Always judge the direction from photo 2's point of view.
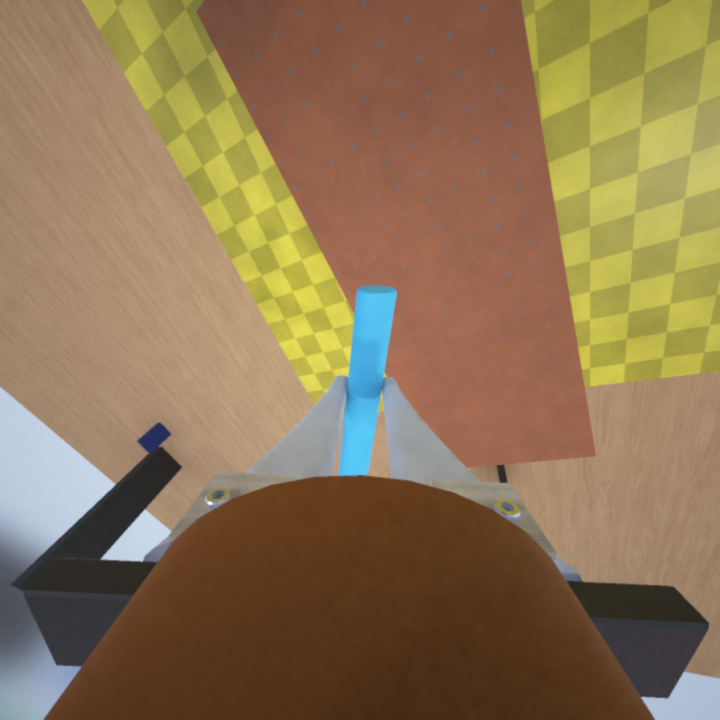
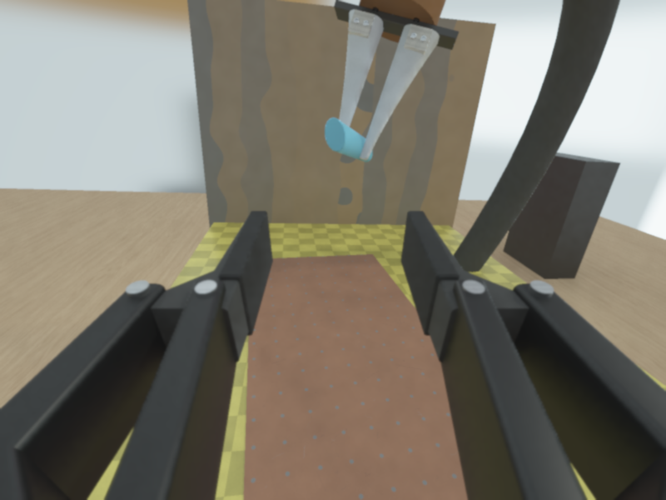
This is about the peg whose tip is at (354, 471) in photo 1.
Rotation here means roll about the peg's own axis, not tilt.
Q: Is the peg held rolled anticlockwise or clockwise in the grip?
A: Anticlockwise
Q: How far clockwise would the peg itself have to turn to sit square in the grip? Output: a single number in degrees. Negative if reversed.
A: 31
